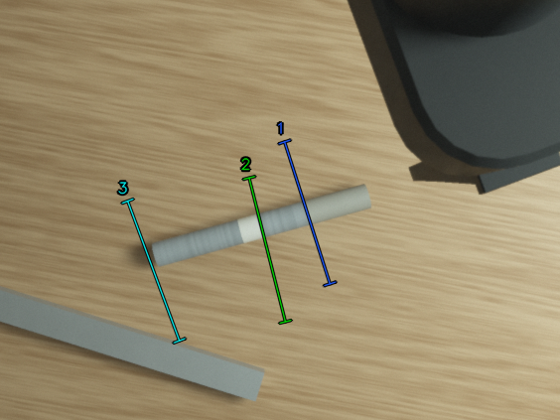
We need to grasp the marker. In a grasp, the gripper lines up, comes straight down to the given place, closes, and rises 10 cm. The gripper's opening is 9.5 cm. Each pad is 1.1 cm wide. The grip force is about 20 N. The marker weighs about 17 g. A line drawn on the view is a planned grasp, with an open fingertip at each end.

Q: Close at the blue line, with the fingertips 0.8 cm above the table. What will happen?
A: It's held firmly, and lifts cleanly.
